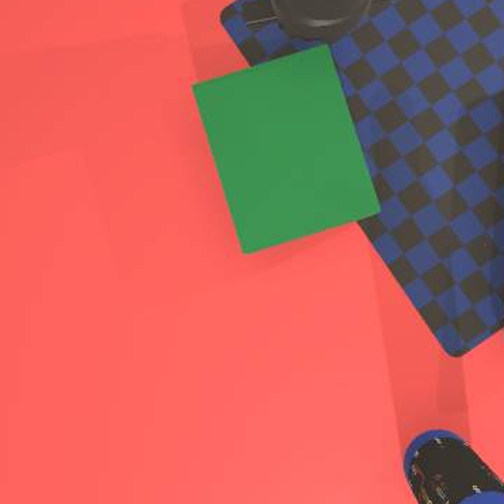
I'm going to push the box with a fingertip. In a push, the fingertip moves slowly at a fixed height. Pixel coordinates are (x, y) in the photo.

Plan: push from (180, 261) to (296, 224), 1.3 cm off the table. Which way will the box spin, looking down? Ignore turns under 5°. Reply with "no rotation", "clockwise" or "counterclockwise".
counterclockwise
